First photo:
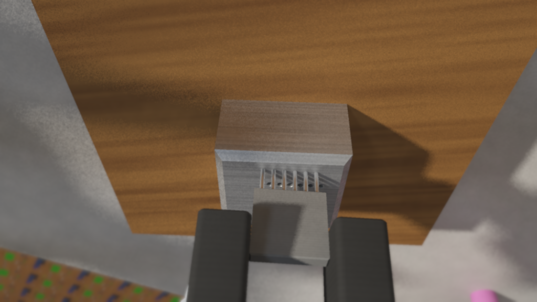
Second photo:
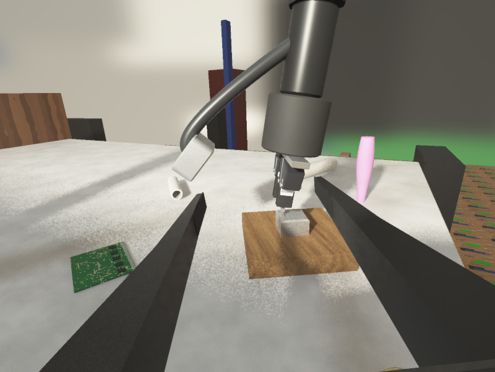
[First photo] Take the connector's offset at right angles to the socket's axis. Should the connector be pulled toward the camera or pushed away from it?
pushed
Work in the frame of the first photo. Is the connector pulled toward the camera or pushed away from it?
pulled
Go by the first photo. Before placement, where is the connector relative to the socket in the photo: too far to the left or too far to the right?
It's too far to the left.
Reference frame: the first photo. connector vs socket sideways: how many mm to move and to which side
1.4 mm, right
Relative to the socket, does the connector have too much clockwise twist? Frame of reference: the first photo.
Yes.
